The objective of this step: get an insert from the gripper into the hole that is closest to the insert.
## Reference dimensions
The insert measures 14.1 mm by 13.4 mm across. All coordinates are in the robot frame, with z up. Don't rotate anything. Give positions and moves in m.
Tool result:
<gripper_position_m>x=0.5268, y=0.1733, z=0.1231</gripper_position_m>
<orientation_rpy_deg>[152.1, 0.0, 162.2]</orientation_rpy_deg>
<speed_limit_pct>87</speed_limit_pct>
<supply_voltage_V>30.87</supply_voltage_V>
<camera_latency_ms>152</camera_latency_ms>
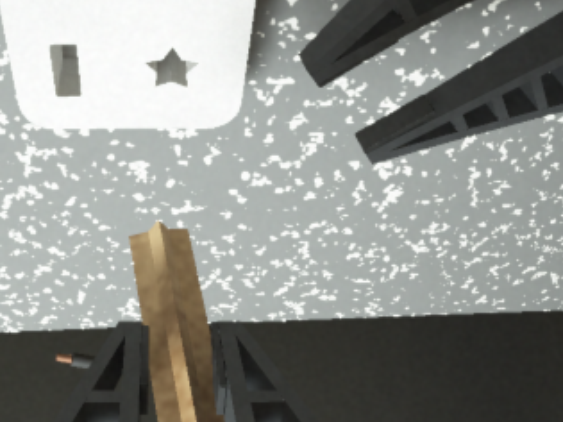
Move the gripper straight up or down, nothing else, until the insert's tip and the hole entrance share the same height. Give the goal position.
x=0.5268, y=0.1733, z=0.0500
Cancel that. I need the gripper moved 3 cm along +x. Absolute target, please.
x=0.5568, y=0.1733, z=0.1231
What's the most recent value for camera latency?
152 ms
